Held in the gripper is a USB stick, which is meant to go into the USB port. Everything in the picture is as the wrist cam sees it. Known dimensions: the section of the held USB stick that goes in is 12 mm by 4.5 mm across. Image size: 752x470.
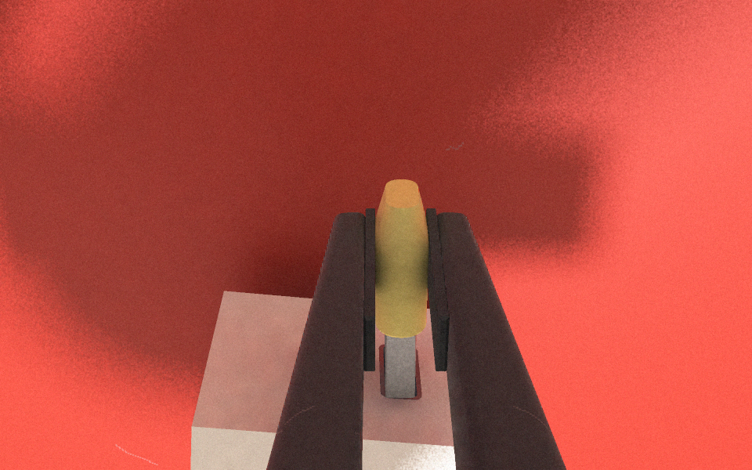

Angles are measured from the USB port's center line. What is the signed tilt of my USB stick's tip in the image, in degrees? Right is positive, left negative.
7°

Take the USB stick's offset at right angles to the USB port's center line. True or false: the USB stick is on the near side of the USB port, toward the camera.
True

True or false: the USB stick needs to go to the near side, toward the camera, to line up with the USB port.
False
